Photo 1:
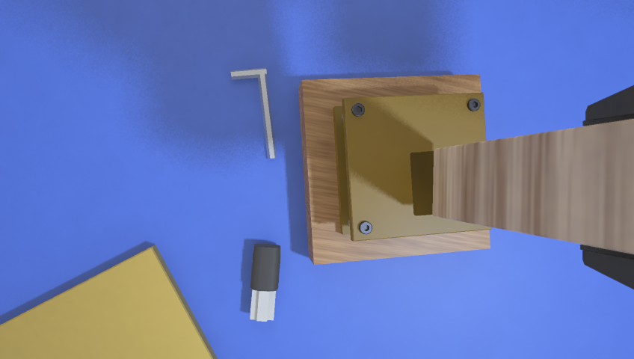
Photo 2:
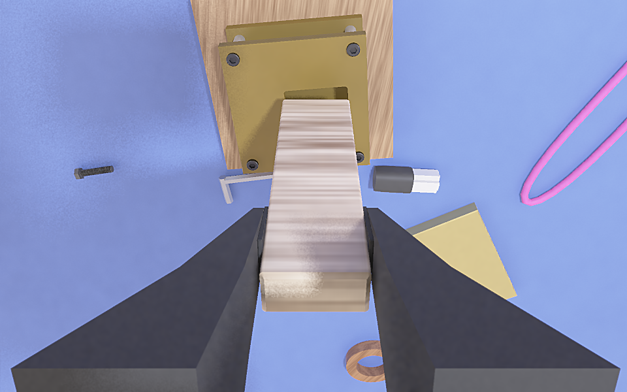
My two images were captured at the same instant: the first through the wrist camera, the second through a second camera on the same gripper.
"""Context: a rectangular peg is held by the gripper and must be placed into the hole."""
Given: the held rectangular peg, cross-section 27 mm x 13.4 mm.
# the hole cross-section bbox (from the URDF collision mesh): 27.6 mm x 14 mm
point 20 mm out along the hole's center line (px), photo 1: (447, 183)
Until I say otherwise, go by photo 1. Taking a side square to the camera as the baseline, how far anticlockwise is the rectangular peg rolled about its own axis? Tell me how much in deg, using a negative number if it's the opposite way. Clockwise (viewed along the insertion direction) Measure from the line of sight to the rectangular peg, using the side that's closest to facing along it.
0
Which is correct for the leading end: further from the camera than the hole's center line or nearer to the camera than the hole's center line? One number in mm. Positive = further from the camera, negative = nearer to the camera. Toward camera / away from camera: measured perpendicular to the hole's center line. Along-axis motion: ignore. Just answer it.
2.5
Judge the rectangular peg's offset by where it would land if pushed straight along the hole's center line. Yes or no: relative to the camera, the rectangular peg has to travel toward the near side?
Yes
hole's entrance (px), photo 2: (316, 103)
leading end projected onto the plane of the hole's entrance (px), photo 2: (316, 98)
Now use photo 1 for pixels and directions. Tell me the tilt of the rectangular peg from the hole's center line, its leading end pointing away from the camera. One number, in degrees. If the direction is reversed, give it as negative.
-2
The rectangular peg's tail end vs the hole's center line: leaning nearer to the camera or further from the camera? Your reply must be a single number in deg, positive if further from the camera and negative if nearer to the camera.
2
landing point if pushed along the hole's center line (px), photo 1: (432, 182)
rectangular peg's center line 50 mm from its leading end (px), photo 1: (529, 184)
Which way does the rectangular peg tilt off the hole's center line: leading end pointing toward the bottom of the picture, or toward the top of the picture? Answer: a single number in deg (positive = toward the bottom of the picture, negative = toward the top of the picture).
0
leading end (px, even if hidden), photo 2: (316, 113)
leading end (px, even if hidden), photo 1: (447, 182)
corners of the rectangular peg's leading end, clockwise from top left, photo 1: (434, 151), (460, 152), (459, 213), (433, 213)
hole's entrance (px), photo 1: (427, 183)
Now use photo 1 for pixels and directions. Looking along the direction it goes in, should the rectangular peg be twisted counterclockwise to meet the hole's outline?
Yes.
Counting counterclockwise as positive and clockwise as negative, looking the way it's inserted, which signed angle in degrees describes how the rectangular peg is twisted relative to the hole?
-5°
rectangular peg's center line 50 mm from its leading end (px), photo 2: (315, 177)
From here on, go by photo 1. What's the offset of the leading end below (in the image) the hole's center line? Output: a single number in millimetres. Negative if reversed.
-0.4
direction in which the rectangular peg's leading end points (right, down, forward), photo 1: [-0.18, 0.00, 0.98]
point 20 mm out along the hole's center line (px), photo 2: (316, 125)
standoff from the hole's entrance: 14.4 mm
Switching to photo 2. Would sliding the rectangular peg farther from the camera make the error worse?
No
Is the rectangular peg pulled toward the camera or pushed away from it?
pulled
